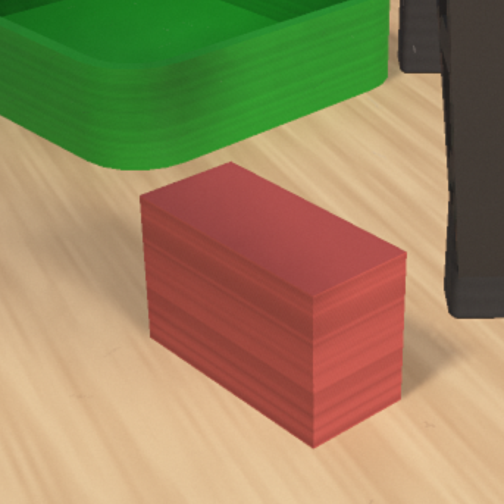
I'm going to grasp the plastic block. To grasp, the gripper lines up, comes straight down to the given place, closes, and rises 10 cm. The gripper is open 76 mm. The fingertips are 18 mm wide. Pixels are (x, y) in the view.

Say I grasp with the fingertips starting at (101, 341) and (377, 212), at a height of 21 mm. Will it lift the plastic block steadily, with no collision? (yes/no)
yes
